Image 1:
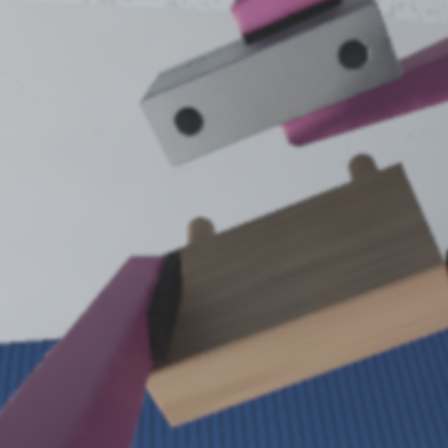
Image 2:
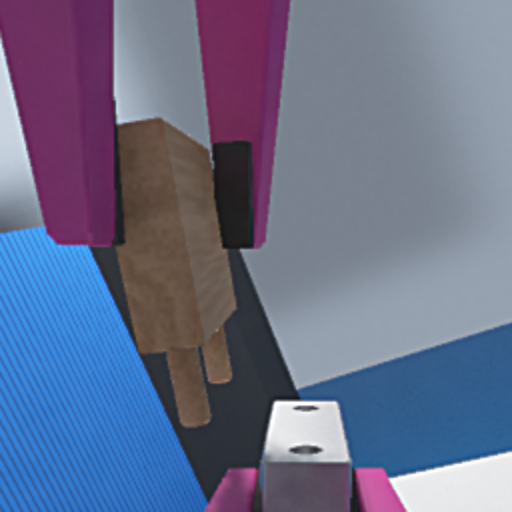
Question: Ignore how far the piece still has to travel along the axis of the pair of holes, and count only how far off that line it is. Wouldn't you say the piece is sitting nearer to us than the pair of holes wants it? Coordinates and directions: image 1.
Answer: No

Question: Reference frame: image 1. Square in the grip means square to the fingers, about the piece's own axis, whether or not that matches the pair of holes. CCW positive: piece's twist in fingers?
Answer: +20°

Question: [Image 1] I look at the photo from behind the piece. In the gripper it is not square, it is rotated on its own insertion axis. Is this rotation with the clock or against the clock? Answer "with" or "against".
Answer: against

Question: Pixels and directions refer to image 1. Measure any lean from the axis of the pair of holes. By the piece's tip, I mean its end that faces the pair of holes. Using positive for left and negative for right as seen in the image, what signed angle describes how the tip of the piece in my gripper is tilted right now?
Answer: 6°

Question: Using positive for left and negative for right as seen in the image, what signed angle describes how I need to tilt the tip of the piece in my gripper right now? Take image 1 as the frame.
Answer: -6°

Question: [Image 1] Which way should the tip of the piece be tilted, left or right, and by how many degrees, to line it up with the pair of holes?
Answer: Right, 6 degrees

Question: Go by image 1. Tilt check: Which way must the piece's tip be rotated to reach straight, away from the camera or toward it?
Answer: The tip must be rotated 6° away from the camera.

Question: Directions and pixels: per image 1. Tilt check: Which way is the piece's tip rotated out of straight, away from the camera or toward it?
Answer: The tip is rotated 6° toward the camera.

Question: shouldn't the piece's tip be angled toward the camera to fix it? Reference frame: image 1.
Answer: no

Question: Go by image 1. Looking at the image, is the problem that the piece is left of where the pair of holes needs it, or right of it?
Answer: It's right of it.

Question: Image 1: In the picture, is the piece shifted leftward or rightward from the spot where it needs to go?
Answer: It's shifted rightward.

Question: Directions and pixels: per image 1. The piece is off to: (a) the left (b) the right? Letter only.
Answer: b
